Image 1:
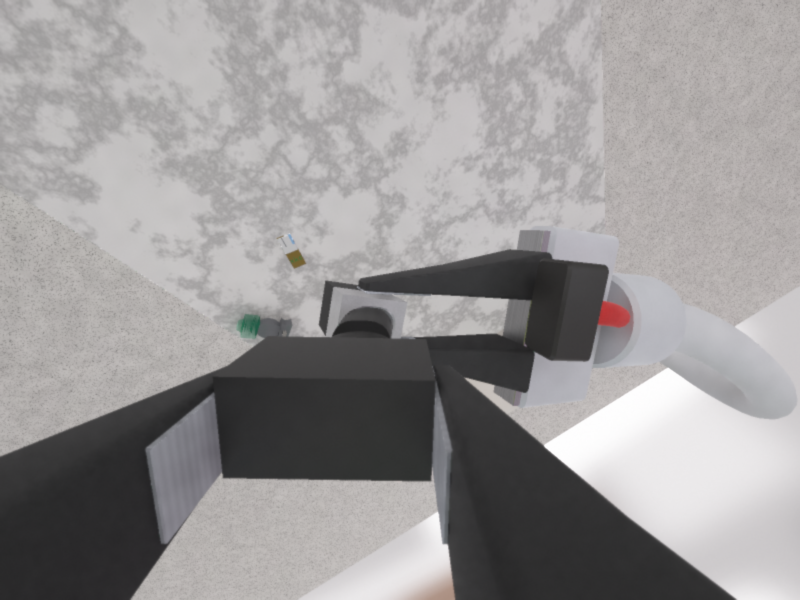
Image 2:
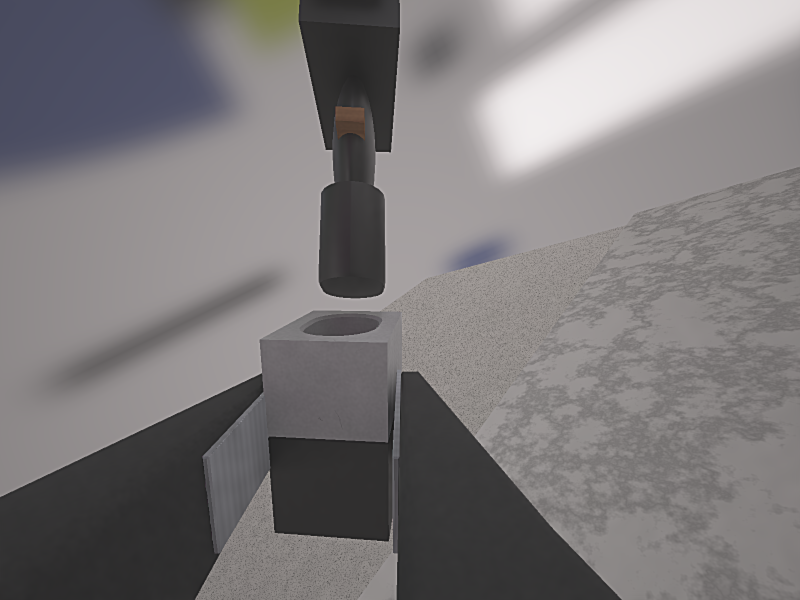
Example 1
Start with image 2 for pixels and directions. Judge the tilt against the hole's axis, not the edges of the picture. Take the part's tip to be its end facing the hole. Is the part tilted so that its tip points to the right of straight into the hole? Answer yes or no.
no
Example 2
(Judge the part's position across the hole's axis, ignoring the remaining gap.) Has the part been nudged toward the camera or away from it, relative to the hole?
Away from it
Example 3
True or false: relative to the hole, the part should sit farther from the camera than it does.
False
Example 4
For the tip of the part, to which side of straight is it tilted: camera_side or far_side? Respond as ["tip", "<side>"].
["tip", "camera_side"]
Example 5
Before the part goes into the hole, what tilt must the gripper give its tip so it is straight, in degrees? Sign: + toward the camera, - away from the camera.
-22°
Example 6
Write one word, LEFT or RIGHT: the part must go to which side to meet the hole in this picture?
LEFT
